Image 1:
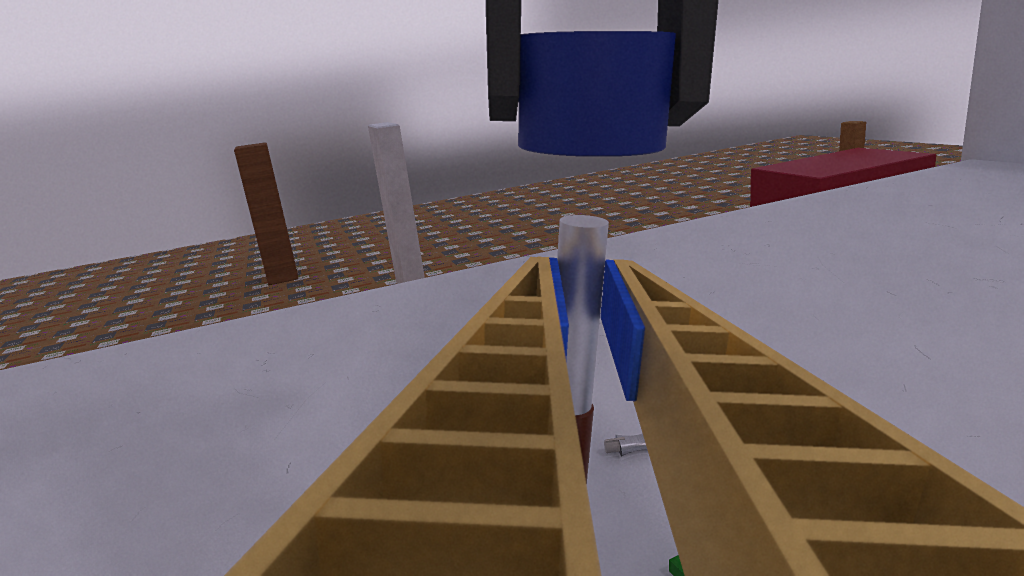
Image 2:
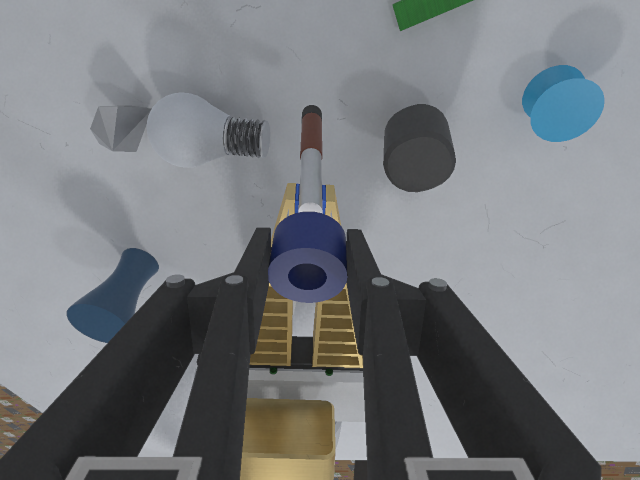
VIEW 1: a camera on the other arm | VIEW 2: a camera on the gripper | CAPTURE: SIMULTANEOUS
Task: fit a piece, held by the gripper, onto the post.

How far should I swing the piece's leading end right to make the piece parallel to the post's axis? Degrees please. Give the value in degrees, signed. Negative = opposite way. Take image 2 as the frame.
-2
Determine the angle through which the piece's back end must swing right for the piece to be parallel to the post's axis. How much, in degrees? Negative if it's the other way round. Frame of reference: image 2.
2
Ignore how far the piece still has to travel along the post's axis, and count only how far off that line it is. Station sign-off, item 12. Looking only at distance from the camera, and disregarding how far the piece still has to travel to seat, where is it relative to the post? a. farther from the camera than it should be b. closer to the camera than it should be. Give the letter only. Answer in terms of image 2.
a
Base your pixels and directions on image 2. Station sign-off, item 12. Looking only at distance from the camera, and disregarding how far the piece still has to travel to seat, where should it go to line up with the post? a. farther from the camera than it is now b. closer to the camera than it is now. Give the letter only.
b
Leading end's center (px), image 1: (590, 146)
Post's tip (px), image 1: (584, 221)
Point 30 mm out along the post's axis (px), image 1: (596, 62)
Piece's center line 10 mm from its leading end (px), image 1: (593, 91)
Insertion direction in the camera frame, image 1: [-0.03, 0.93, 0.36]
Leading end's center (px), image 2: (309, 239)
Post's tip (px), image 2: (310, 212)
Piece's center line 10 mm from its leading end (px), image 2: (308, 257)
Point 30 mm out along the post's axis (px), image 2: (309, 265)
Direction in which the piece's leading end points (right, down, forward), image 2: [0.02, -0.66, 0.75]
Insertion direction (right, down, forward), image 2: [-0.01, -0.68, 0.74]
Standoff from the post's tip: 15 mm
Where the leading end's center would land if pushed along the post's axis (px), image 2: (310, 214)
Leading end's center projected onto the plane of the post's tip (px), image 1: (584, 222)
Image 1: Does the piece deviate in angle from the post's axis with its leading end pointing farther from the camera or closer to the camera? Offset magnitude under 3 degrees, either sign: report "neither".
neither
